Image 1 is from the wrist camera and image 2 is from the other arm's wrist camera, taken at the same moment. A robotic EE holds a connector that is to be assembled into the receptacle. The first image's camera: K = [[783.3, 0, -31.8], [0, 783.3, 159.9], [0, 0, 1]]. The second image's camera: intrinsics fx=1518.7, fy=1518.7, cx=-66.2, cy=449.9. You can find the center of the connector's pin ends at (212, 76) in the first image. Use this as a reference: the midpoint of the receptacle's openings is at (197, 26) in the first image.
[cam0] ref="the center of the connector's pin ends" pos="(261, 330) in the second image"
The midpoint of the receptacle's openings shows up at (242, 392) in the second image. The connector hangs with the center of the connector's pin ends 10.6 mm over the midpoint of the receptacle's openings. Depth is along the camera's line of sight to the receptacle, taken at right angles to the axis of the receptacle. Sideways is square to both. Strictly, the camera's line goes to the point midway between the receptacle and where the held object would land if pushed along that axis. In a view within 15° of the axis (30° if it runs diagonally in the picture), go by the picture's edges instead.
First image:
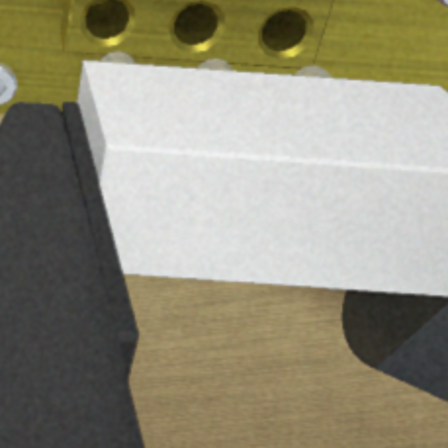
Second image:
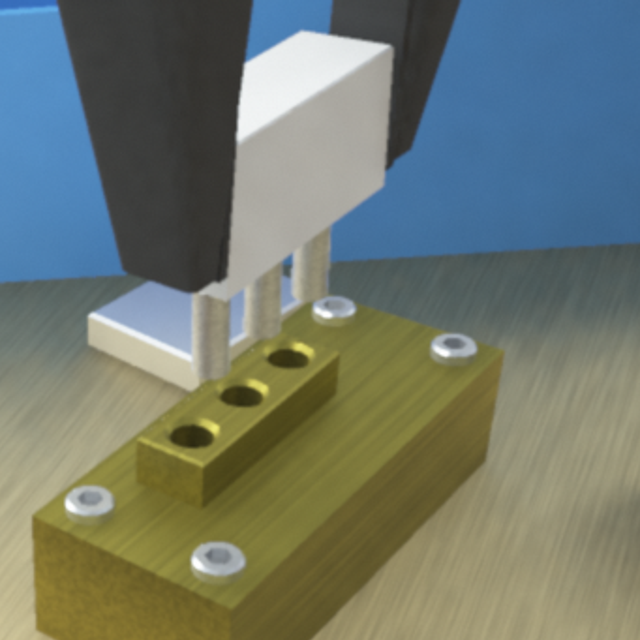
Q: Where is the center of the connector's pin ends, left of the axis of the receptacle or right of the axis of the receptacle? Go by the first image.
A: left
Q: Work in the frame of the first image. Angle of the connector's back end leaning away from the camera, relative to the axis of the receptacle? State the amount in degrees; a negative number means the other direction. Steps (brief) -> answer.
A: If it were straight, the connector would be seen about 29° from end-on
It's seen about 27° from end-on
Its back end leans 29 - 27 = 2° closer to the camera, so its leading end points farther from the camera
Answer: -2
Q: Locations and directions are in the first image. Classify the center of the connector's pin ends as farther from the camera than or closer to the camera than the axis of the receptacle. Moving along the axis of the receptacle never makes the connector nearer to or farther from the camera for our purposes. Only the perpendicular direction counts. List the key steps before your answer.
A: The first image: leading end at (212, 76), receptacle at (197, 26)
The second image: leading end at (261, 330), receptacle at (242, 392)
Let g be the gap along the axis, d the offset away from the first image's camera, and s the offset to the right in the first image
s ≈ -1.4 mm
In the first image it looks 6.3 mm out along the axis: 0.43 g + 0.9 d + 0.01 s = 6.3
In the second image it looks 8.3 mm out along the axis: 0.84 g + 0.08 d + 0.54 s = 8.3
Solving: g = 10.6 mm, d = 2.0 mm
Answer: farther
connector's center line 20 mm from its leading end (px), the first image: (261, 152)
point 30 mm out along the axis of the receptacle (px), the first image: (263, 136)
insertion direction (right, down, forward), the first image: [0.03, -0.51, 0.86]
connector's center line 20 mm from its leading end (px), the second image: (265, 190)
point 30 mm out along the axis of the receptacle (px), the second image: (253, 191)
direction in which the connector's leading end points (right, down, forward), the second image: [0.10, 0.83, 0.55]
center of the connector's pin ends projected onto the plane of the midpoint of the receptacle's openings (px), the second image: (257, 398)
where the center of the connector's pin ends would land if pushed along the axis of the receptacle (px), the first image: (193, 43)
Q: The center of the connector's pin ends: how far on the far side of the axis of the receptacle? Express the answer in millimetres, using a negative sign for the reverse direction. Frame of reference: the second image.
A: -1.1
